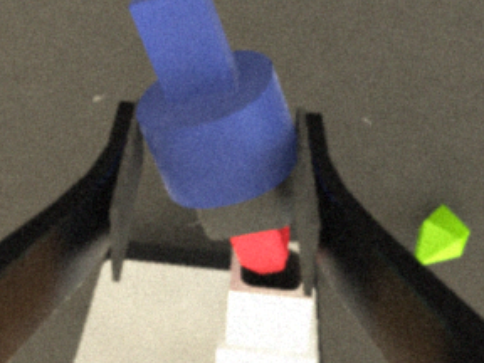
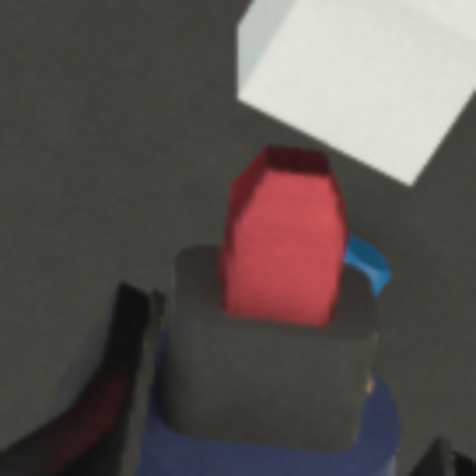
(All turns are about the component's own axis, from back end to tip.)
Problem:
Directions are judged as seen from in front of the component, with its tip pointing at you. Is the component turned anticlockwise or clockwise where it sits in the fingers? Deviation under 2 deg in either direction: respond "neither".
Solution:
anticlockwise

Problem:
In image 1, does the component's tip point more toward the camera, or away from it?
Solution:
away

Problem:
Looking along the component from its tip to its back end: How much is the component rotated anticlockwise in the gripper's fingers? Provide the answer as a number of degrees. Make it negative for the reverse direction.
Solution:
5
